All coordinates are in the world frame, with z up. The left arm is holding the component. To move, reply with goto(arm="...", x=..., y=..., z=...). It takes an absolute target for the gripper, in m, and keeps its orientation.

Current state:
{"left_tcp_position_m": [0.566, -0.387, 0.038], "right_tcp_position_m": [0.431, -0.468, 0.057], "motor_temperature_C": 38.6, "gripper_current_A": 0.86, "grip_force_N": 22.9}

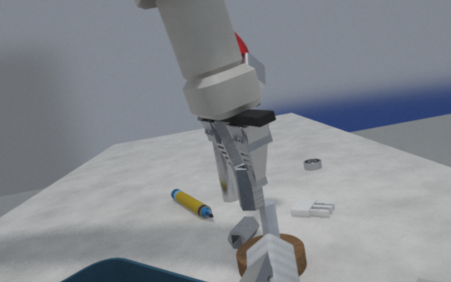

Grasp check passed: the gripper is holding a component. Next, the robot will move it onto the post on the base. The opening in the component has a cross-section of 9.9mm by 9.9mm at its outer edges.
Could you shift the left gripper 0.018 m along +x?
goto(arm="left", x=0.584, y=-0.387, z=0.038)
